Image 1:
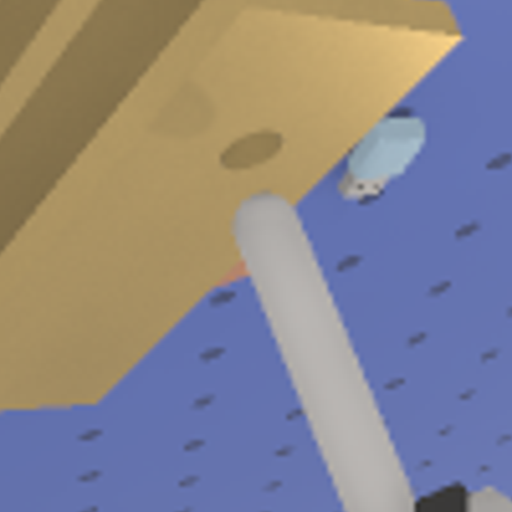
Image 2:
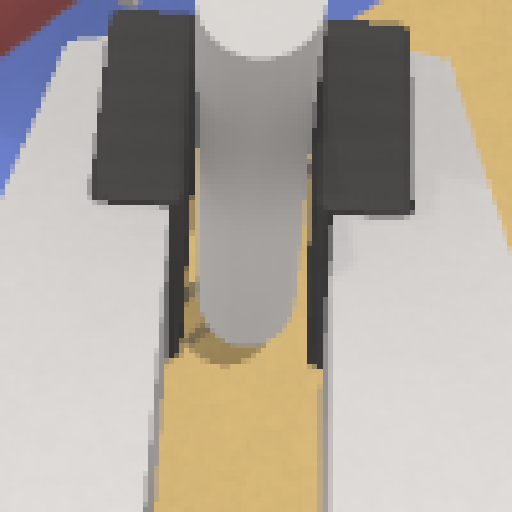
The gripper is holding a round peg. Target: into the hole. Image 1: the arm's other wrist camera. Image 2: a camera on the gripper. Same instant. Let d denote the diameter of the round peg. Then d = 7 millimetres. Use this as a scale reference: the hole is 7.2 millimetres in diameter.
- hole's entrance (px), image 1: [251, 150]
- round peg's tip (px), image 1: [254, 198]
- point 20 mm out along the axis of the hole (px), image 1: [319, 315]
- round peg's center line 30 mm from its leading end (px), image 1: [358, 452]
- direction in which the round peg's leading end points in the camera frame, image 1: [-0.37, -0.91, 0.20]
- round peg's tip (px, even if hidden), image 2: [246, 308]
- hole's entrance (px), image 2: [225, 316]
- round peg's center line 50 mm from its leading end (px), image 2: [256, 80]
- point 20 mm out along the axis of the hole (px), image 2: [226, 241]
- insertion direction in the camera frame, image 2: [-0.02, 0.51, 0.86]
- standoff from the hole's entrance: 5 mm
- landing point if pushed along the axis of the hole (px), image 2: [245, 327]
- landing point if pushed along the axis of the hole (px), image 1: [236, 154]
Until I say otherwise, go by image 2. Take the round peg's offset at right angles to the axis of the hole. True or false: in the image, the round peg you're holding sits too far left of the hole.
False
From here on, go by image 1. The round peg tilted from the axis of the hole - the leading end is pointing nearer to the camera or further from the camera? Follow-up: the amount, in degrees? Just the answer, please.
0°
